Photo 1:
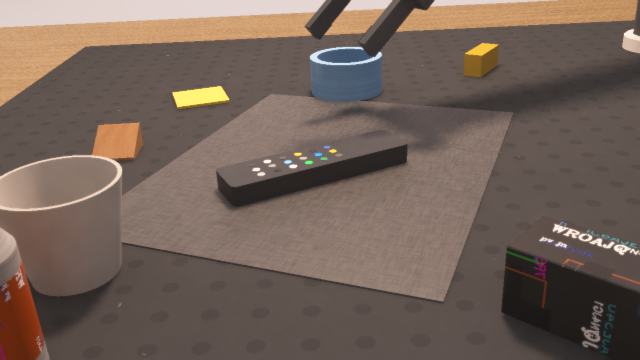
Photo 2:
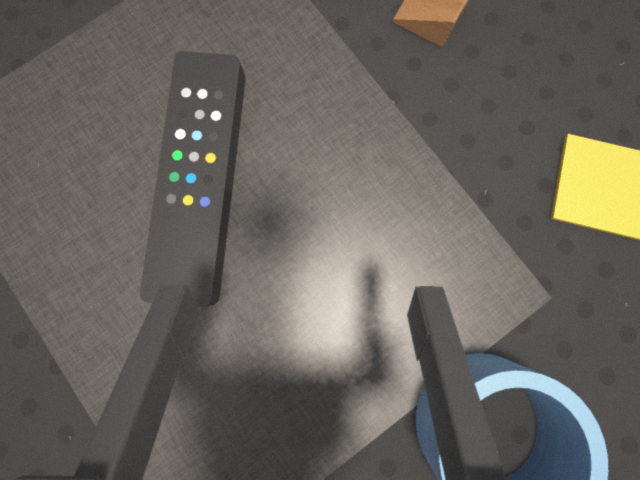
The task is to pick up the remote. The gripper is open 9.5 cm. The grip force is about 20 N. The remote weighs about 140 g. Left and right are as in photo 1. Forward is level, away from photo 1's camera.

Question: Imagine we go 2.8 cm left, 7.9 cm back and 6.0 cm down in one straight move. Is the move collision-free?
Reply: Yes
